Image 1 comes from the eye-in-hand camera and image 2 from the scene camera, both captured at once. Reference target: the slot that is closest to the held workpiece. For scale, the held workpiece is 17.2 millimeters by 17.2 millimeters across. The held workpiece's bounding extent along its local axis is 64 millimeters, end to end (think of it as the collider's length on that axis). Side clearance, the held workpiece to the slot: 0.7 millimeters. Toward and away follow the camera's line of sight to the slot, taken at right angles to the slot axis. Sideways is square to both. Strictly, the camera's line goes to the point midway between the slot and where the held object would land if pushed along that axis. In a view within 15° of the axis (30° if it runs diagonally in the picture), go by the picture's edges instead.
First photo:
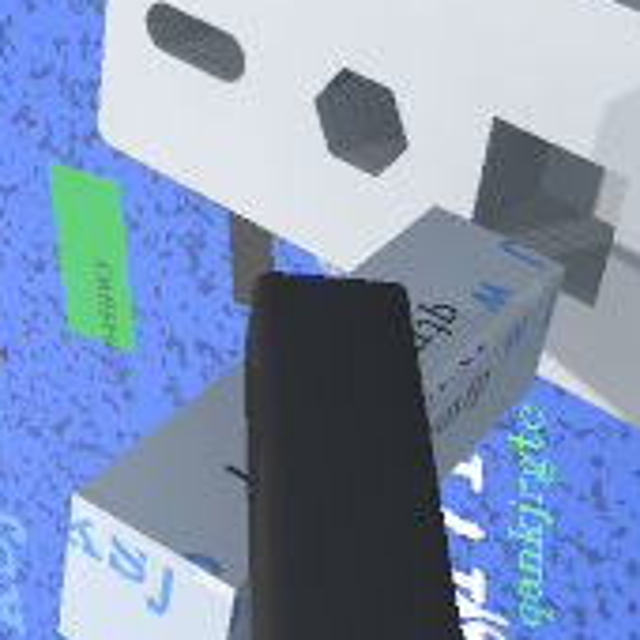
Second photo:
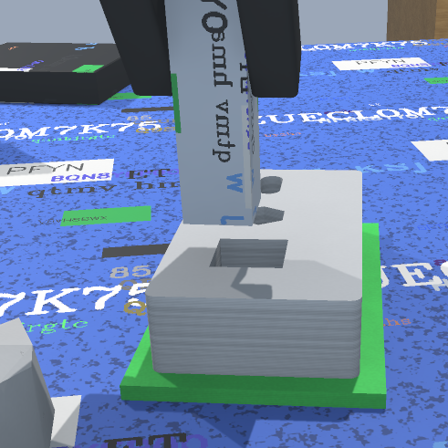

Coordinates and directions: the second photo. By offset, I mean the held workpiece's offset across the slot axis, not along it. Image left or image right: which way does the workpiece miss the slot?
Image left
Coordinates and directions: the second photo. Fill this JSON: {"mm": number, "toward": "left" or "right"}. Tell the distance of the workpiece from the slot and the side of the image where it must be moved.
{"mm": 6.4, "toward": "right"}
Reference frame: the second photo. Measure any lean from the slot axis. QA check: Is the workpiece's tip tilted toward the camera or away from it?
The tip is tilted 4° away from the camera.
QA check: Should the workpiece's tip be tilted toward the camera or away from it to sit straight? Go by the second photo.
The tip should be tilted 4° toward the camera.
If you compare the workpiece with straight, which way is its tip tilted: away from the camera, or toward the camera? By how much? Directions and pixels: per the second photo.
Away from the camera, 4 degrees
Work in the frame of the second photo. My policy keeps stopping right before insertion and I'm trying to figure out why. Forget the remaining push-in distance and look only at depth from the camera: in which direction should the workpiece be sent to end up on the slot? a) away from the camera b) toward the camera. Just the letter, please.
b
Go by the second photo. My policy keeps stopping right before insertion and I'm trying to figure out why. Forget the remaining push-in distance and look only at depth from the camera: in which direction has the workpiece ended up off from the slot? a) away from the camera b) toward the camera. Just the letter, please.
a
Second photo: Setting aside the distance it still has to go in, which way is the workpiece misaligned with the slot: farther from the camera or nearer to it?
Farther
